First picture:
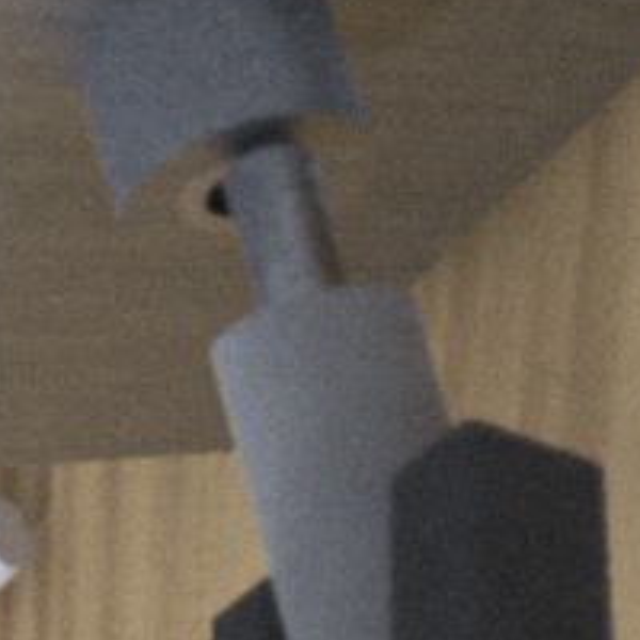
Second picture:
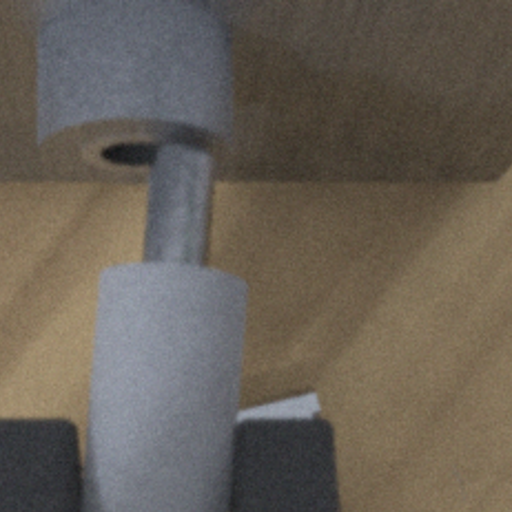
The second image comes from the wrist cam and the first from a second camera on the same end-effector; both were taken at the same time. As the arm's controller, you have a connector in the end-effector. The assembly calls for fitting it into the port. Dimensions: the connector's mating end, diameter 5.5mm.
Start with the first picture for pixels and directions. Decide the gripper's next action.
Tilt the connector's rear end 3° to the right and 4° nearer to the camera, pivoting on its tip. Shift the connector 1.4 mm to the left and 4.2 mm further from the camera. Then push it straight in.
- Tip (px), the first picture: [263, 156]
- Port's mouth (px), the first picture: [250, 190]
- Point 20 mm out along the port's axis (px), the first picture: [350, 488]
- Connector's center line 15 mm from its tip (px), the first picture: [331, 394]
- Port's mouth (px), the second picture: [135, 153]
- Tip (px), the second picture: [184, 151]
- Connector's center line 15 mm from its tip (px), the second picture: [169, 329]
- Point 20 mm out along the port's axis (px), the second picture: [134, 389]
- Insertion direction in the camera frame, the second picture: [0.00, -1.00, 0.04]
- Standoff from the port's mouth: 0.3 mm
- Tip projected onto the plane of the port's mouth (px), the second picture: [184, 147]
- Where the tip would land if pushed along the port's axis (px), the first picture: [262, 151]
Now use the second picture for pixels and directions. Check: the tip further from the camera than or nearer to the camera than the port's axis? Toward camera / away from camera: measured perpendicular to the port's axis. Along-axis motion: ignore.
Nearer
